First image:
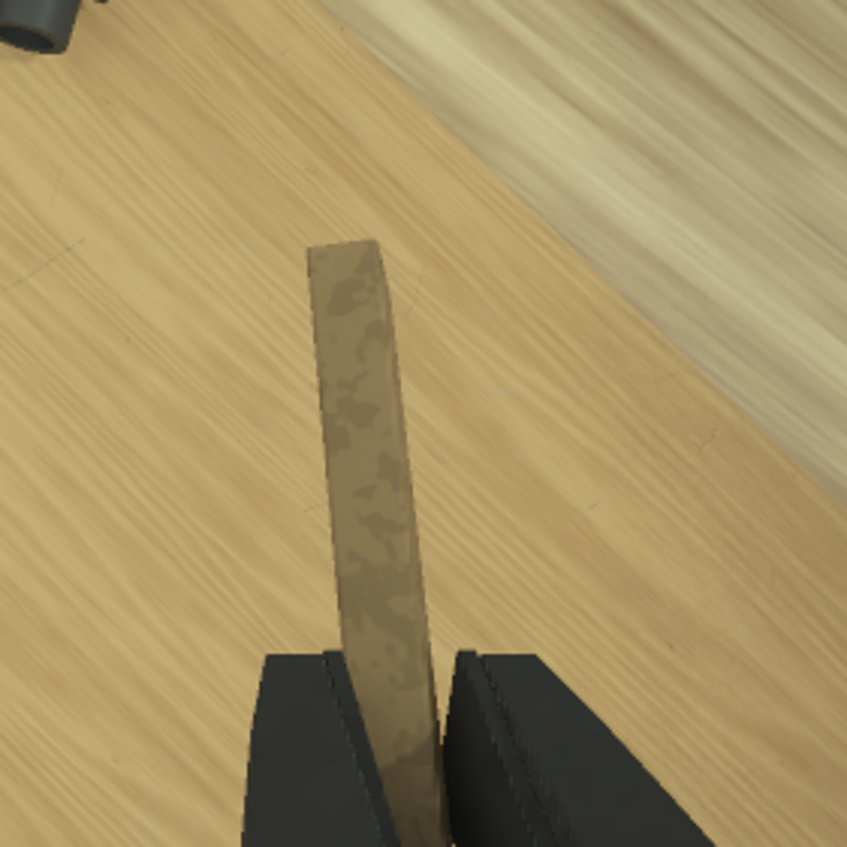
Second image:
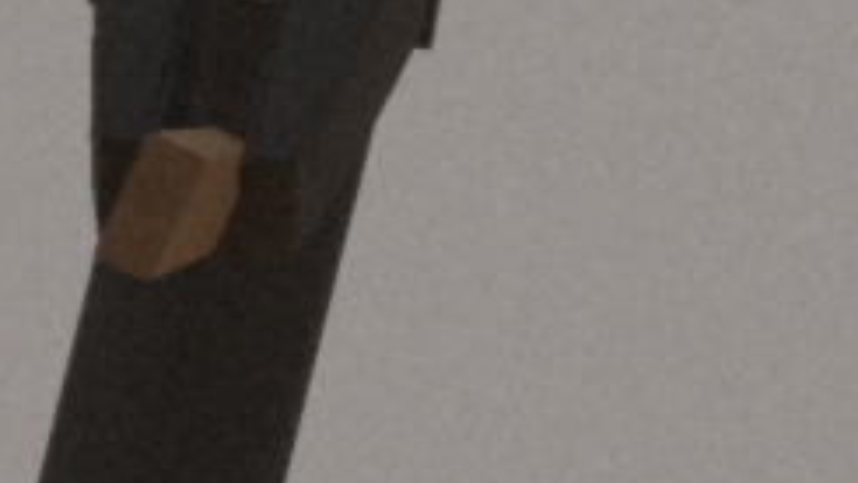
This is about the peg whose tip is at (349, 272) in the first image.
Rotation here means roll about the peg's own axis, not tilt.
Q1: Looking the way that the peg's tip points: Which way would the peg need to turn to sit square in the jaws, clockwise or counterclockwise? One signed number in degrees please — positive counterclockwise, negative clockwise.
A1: -18
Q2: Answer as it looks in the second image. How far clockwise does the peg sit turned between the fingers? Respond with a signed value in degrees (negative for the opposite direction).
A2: 18
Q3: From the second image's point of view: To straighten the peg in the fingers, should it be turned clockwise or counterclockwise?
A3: Counterclockwise
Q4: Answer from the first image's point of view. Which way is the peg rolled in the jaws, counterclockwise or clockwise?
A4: Counterclockwise
